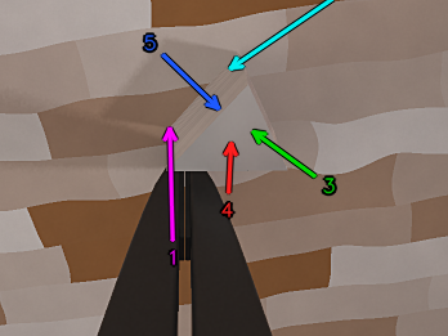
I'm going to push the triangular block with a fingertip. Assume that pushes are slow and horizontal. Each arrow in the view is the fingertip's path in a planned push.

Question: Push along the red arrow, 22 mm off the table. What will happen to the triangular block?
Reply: It slides along with almost no turn.
